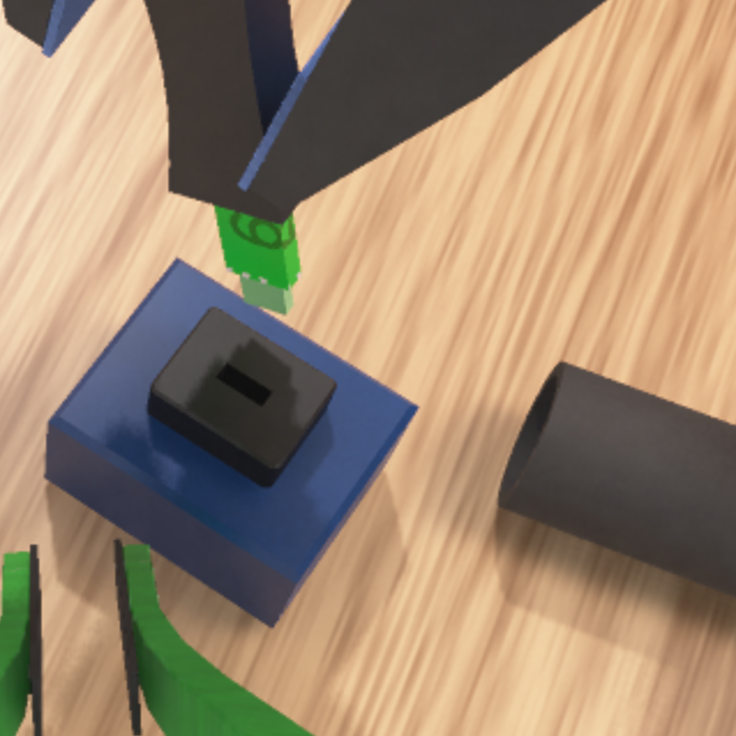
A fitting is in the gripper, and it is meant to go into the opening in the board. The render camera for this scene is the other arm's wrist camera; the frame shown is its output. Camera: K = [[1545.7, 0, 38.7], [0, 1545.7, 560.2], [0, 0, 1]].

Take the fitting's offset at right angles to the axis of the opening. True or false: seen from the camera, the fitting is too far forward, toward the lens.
False
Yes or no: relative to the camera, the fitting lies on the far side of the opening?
Yes
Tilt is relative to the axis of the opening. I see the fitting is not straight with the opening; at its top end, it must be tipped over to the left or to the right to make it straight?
It must be tipped to the right.
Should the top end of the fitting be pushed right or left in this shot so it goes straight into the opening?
Right.
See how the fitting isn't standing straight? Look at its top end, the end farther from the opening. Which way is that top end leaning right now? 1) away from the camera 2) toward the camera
1
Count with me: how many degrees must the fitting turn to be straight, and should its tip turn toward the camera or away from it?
9 degrees, away from the camera.
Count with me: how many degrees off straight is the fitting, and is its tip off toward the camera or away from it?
9 degrees, toward the camera.
